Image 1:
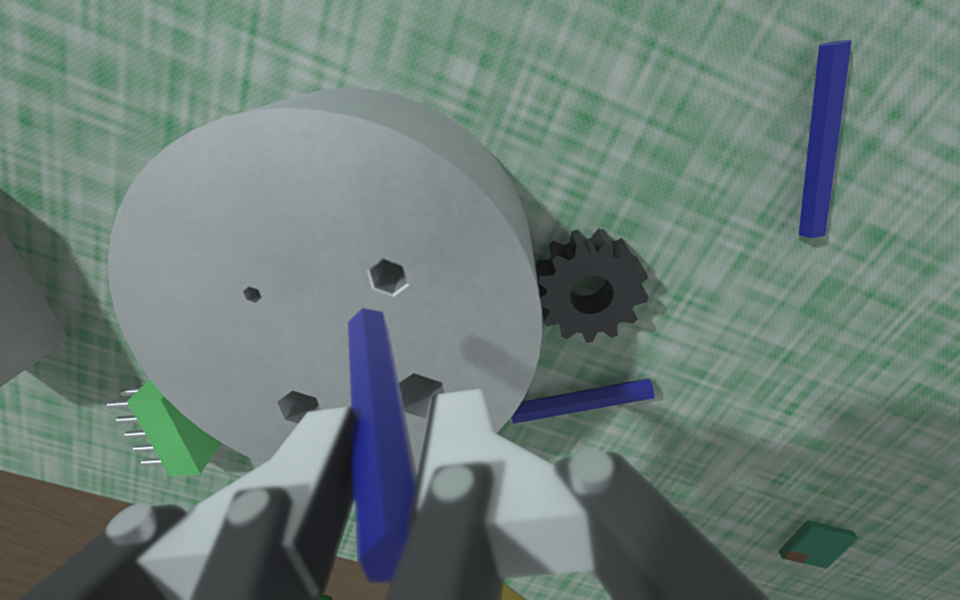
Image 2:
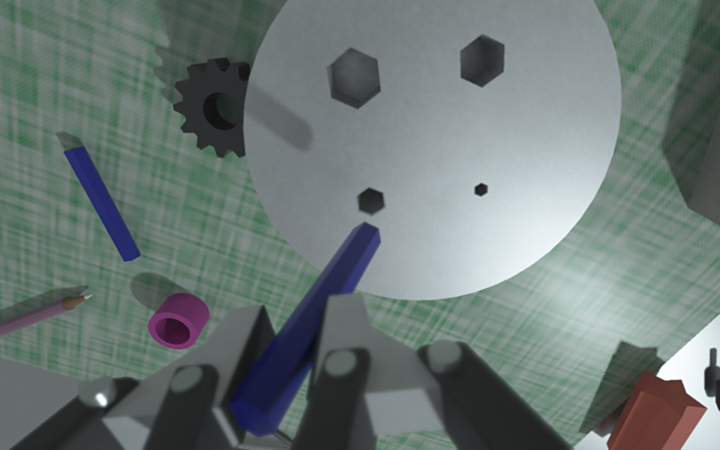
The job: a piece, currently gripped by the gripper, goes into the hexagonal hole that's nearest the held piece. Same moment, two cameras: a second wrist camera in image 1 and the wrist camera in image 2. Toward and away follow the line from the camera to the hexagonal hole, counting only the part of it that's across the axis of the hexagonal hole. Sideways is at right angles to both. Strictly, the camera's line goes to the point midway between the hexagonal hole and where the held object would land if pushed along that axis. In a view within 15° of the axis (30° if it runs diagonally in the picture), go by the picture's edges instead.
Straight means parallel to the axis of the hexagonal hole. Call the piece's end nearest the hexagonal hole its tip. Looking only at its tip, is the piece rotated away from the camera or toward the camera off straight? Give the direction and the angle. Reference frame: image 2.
Toward the camera, 3°
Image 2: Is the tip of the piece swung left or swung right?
It's swung right.
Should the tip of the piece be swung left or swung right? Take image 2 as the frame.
It should be swung left.
